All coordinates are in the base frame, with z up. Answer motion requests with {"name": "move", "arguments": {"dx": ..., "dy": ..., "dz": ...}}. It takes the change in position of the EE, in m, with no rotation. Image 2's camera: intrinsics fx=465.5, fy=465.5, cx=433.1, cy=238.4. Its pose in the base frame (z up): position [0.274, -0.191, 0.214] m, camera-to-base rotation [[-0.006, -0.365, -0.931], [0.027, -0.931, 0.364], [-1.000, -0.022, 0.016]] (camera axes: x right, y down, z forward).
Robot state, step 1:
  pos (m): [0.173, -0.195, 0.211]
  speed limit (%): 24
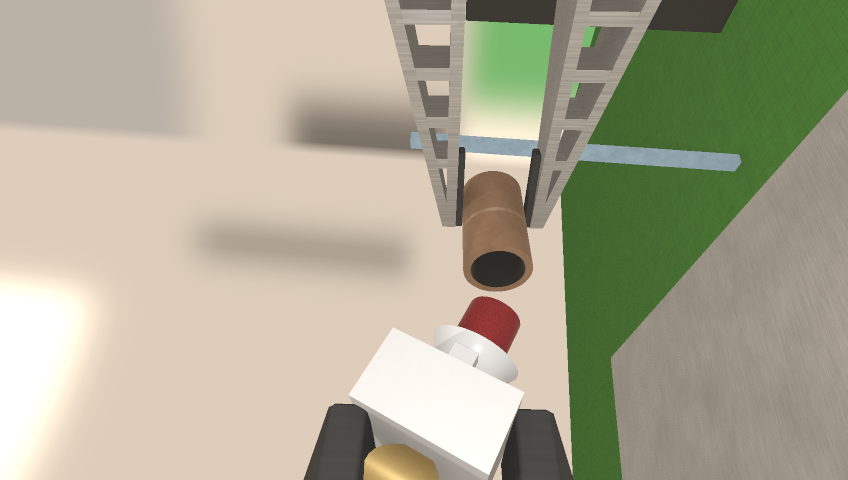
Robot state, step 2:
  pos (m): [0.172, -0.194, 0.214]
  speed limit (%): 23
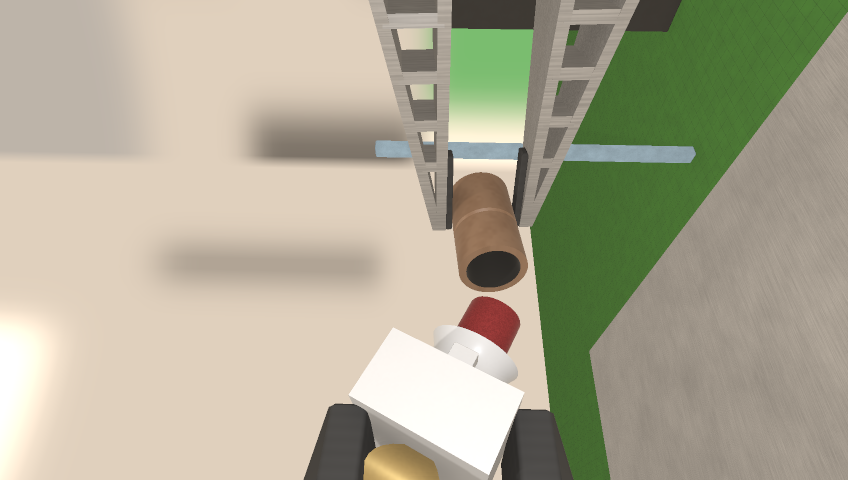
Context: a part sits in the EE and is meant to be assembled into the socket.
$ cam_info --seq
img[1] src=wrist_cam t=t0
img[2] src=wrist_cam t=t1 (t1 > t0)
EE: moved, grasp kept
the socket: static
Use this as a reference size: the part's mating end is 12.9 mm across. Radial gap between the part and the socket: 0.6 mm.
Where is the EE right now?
[0.172, -0.194, 0.214]
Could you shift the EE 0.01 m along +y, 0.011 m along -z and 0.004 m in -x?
{"name": "move", "arguments": {"dx": -0.004, "dy": 0.010, "dz": -0.011}}
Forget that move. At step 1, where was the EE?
[0.173, -0.195, 0.211]
